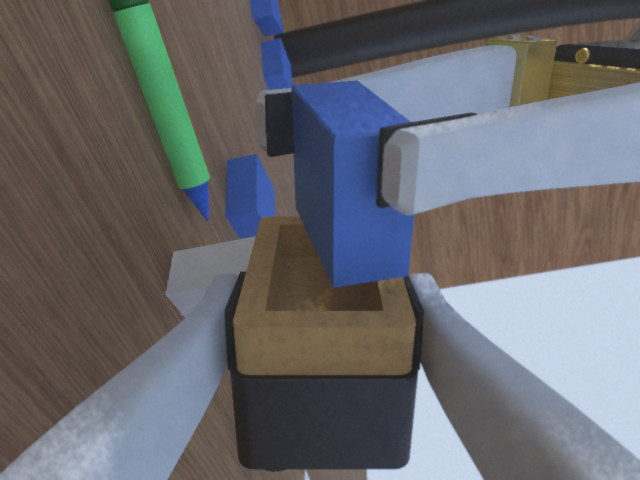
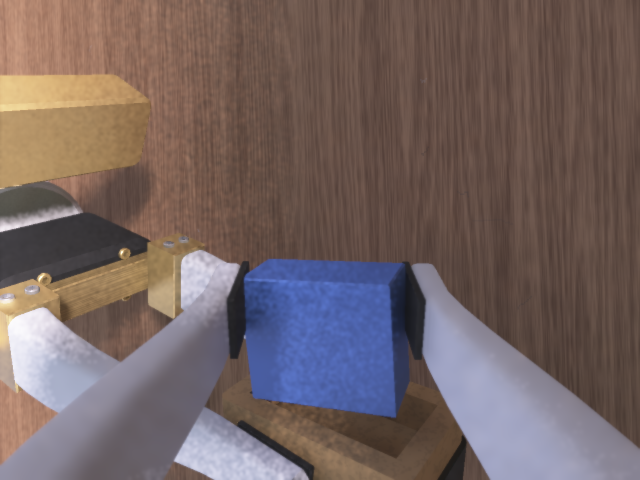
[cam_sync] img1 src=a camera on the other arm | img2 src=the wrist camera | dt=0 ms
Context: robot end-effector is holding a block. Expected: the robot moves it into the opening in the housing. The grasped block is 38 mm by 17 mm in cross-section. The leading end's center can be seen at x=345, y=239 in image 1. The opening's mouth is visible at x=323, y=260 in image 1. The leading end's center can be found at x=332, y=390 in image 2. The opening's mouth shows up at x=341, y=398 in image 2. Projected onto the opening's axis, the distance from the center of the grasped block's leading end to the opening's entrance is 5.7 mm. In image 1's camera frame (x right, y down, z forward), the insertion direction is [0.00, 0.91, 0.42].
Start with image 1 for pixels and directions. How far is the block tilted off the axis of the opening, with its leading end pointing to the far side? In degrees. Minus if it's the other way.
6

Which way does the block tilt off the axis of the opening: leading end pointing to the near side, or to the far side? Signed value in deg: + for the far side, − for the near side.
6

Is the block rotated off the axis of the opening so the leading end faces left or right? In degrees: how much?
0°

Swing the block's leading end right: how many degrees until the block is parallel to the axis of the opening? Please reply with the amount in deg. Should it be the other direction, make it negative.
0
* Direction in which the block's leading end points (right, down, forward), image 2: [0.08, 0.97, 0.25]

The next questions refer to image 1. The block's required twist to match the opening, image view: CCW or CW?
CW

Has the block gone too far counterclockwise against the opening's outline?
Yes
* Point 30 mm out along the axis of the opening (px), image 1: x=324, y=142
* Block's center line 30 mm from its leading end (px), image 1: x=348, y=120
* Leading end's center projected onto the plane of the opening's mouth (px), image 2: x=331, y=409
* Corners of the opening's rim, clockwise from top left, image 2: x=249, y=392, x=301, y=354, x=437, y=405, x=396, y=458

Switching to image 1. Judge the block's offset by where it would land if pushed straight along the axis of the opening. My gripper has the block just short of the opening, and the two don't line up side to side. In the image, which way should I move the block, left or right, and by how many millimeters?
Left, 5.4 mm
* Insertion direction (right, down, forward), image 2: [0.00, 0.95, 0.31]
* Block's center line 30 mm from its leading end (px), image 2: x=323, y=283

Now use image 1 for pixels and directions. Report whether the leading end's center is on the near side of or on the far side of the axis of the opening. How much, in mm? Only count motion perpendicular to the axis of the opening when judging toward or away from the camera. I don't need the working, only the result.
Far side, 0.4 mm

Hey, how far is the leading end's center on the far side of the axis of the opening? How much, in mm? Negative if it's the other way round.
0.4
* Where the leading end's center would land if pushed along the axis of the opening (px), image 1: x=345, y=260
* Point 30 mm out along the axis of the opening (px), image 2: x=343, y=299

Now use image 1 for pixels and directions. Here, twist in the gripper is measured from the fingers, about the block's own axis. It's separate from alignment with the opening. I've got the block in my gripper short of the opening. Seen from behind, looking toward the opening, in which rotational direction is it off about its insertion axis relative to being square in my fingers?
Clockwise

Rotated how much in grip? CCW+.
-20°

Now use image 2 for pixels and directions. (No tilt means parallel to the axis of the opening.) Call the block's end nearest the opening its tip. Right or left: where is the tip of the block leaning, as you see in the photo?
right

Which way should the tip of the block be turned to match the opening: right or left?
Left
